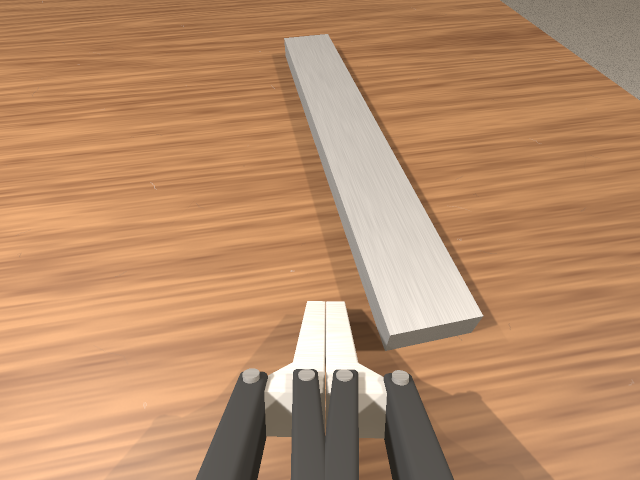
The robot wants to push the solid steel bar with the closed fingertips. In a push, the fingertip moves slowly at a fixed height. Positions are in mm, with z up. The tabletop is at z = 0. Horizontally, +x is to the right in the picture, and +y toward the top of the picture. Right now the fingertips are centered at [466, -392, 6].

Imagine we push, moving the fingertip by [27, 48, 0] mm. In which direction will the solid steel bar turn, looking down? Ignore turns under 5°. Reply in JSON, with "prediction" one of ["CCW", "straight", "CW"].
{"prediction": "CCW"}
